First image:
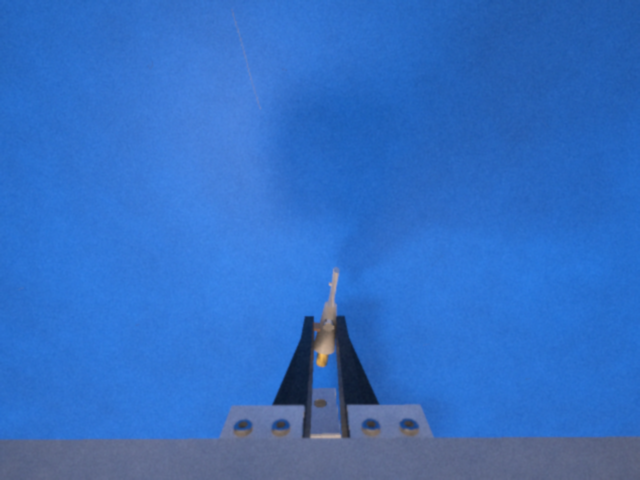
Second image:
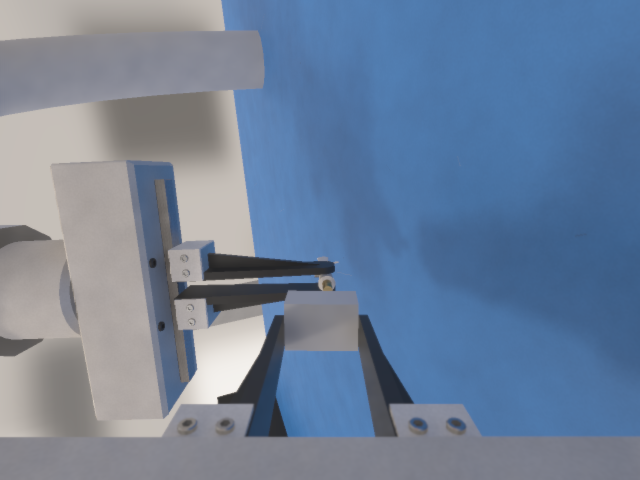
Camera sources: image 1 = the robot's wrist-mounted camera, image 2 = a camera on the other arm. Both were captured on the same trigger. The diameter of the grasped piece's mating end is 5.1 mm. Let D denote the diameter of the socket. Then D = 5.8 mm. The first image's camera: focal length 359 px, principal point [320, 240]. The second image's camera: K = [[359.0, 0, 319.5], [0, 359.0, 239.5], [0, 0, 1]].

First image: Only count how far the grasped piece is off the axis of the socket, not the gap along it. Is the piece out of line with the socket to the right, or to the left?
right
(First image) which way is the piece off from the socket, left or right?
right
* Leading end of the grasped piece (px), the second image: [327, 290]
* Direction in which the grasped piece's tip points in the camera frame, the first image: [-0.14, 0.96, 0.25]
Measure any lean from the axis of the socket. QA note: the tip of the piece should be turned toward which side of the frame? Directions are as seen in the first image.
Right
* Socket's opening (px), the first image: [320, 403]
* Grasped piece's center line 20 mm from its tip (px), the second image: [325, 273]
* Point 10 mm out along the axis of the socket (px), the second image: [329, 298]
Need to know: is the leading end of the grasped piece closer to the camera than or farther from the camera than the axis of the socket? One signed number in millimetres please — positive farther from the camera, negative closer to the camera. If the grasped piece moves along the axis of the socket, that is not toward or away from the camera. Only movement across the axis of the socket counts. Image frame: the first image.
-1.0
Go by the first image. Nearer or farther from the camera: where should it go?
farther
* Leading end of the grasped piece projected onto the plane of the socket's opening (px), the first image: [321, 404]
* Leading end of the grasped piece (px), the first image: [321, 363]
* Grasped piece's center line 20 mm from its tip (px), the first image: [328, 321]
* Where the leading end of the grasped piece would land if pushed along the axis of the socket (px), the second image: [327, 304]
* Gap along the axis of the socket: 19.6 mm
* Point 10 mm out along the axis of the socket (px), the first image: [320, 382]
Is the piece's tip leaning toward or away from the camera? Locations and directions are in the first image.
It's leaning away from the camera.
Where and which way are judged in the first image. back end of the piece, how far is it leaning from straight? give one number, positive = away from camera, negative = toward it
-4°
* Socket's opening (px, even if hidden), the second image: [330, 305]
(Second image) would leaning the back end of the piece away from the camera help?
yes
